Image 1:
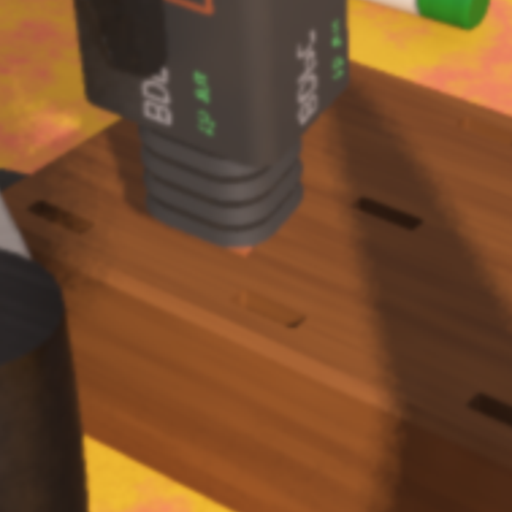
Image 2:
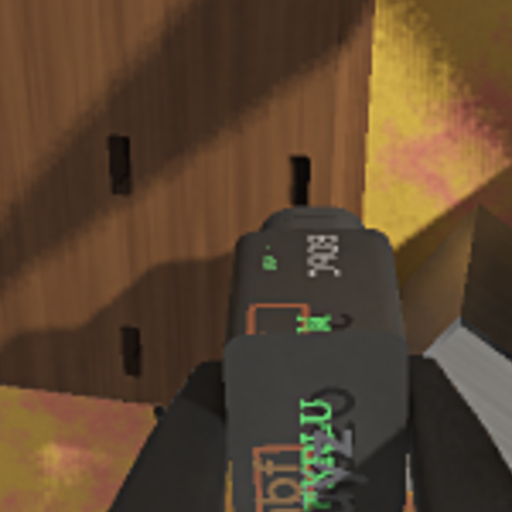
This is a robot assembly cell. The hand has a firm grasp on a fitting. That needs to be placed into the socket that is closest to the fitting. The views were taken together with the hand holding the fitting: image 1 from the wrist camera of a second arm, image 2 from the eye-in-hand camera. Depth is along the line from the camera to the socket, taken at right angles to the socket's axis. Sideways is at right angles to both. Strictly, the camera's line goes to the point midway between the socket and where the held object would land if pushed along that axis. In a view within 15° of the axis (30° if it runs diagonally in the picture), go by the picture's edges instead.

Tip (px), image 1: [227, 241]
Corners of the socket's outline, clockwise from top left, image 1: [227, 300], [243, 288], [308, 316], [293, 329]
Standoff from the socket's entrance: 11.7 mm
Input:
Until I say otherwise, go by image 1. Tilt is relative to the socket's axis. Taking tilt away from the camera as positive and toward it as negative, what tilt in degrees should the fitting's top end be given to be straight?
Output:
+11°
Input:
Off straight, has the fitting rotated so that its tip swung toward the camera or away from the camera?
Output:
Away from the camera
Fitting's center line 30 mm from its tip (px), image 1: [215, 61]
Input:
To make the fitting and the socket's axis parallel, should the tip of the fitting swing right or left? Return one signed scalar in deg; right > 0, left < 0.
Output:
-4
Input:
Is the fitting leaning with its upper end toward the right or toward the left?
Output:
Its upper end is leaning toward the left.
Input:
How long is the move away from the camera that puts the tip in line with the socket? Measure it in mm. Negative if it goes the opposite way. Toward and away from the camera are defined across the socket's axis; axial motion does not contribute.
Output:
+1.8
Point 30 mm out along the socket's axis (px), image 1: [275, 113]
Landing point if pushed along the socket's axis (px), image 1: [226, 314]
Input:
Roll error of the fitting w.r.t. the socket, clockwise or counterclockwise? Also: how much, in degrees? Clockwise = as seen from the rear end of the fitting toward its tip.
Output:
Counterclockwise, 3 degrees
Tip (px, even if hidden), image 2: [312, 241]
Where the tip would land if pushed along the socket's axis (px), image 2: [325, 208]
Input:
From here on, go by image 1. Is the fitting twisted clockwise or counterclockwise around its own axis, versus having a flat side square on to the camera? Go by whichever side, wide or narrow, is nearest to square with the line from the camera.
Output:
Clockwise
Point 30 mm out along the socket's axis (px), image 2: [258, 273]
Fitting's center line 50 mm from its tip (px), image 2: [317, 416]
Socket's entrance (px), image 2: [298, 185]
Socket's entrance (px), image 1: [267, 308]
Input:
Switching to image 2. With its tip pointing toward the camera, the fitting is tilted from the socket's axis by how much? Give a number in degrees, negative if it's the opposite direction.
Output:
-6
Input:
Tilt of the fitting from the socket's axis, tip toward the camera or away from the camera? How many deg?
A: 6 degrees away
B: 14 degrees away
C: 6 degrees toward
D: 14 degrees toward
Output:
A
